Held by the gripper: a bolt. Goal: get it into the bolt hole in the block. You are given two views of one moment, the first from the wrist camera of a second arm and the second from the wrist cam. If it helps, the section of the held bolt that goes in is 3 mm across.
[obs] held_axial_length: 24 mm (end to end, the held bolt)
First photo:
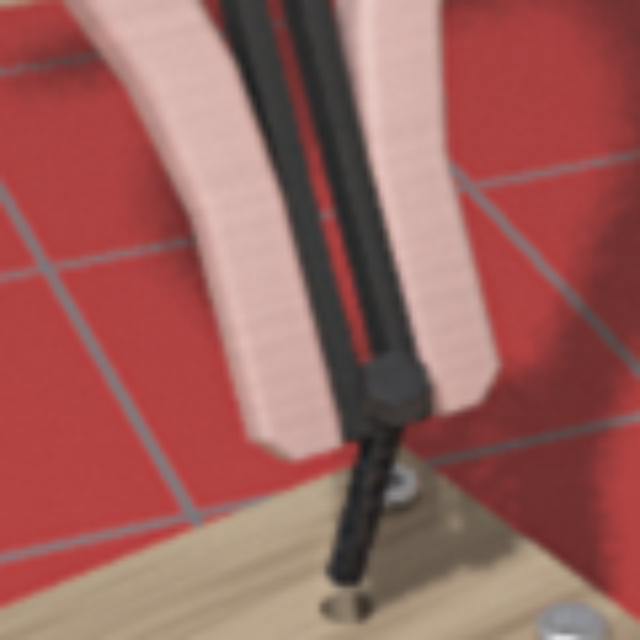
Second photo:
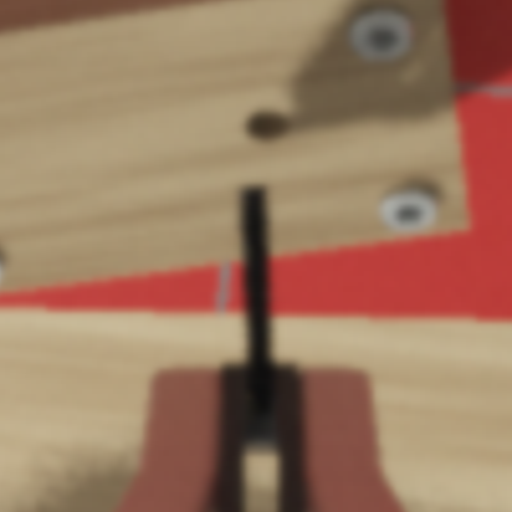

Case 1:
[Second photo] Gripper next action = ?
Tilt the bolt's back end 20° towards the camera, pivoting on its tip. Shift the bolt 2 mm right and 2 mm towards the camera. Then guide it straight in.
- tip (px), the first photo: (344, 574)
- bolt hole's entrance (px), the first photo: (347, 608)
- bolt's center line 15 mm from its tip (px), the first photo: (376, 454)
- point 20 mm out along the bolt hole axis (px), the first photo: (346, 391)
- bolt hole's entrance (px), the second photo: (267, 126)
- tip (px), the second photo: (253, 189)
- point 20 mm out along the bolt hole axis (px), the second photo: (277, 299)
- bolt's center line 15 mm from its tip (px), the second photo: (259, 349)
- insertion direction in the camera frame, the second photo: [-0.04, -0.77, 0.64]
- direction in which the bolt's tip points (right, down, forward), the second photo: [-0.04, -0.94, 0.33]
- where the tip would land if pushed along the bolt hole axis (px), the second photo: (251, 145)
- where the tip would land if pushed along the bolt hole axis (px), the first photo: (345, 631)
